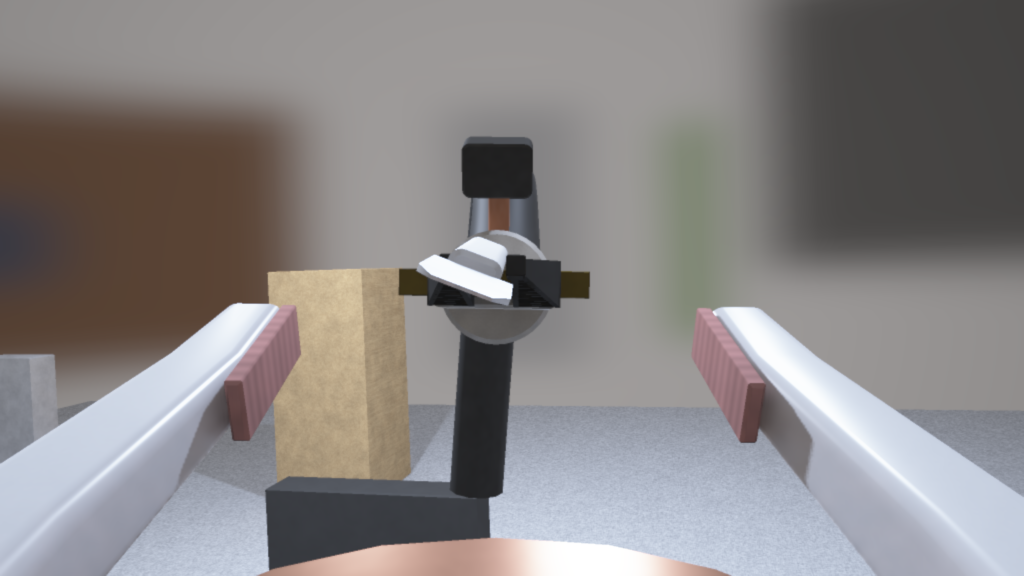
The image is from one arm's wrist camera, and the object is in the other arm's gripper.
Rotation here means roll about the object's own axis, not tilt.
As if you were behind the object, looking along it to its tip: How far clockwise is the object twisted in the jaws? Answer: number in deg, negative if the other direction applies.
-20
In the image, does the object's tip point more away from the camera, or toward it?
toward
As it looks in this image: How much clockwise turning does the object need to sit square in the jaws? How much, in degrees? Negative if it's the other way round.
-20
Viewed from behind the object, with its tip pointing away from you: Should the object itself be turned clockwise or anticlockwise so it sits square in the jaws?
clockwise
